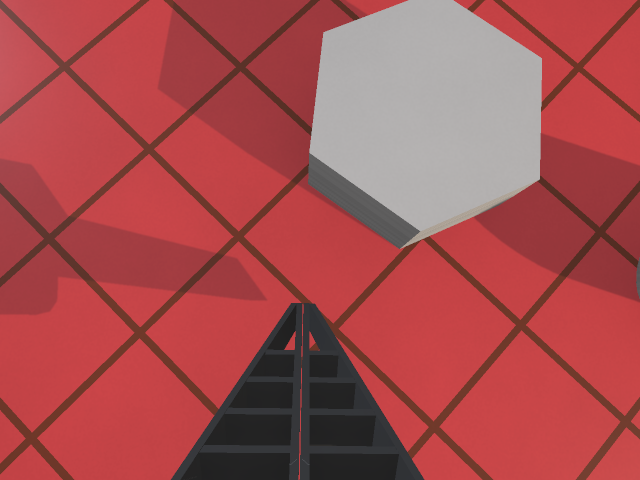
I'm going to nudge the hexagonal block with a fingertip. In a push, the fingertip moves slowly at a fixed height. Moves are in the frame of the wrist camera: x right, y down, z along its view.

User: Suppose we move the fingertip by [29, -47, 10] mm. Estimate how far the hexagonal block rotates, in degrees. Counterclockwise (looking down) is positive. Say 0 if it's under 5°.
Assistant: 0

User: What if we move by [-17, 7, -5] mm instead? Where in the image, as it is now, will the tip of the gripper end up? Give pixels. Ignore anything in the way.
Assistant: [233, 346]

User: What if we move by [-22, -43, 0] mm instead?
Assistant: [216, 151]
